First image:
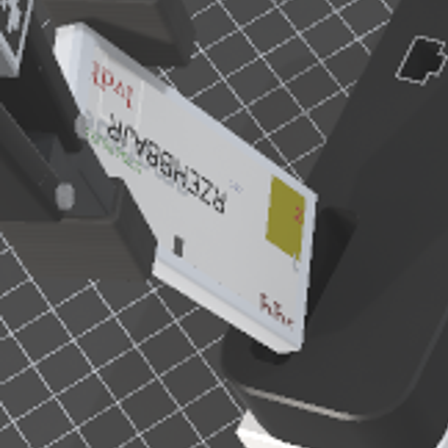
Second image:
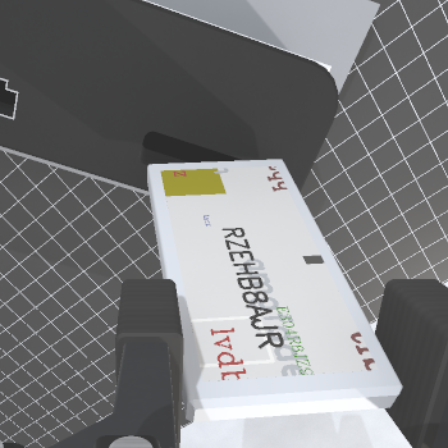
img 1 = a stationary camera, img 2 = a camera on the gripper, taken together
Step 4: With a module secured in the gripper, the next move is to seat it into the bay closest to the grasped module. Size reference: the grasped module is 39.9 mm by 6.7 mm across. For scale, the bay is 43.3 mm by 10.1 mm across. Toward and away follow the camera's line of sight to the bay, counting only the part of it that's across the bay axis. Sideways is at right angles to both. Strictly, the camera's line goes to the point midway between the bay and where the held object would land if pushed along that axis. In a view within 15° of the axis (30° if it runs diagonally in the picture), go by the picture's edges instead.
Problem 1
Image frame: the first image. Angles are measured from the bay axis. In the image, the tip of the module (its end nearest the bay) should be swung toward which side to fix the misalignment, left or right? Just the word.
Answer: left
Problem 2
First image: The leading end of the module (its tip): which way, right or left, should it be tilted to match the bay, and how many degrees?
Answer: Left, 17°
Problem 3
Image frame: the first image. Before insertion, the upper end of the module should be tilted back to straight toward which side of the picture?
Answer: Right
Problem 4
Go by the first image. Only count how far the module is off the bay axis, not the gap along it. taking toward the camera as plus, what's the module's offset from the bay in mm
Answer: +1 mm
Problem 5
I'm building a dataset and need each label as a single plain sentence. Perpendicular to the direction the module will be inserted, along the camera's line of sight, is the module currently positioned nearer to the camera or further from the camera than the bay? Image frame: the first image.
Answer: It is positioned nearer to the camera.
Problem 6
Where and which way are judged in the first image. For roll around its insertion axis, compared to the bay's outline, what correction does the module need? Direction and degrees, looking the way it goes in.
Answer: Clockwise 17°
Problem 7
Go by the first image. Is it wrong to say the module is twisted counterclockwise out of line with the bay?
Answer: No
